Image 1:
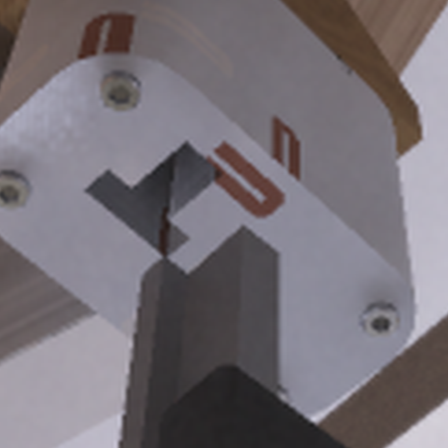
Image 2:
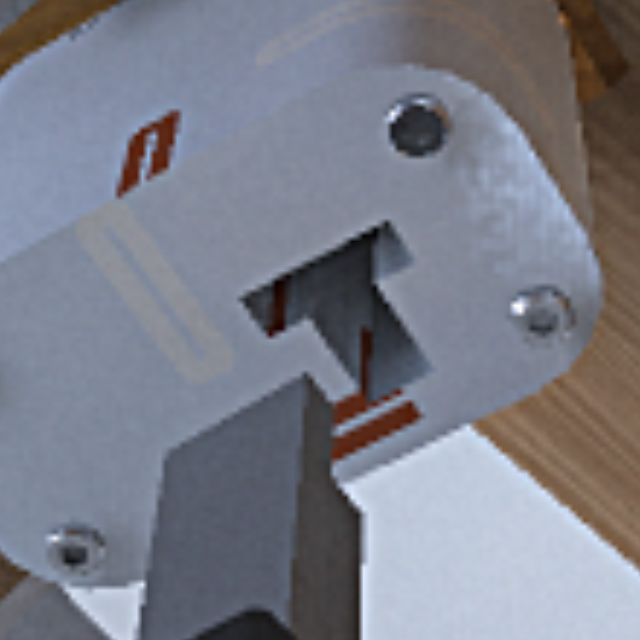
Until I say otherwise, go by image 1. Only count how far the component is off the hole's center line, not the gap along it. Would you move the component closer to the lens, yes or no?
Yes

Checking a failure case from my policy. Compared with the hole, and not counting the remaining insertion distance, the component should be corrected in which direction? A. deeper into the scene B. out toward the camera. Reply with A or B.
B

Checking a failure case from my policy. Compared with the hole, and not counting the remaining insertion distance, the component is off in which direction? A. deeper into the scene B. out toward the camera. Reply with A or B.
A

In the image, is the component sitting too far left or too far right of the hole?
Right
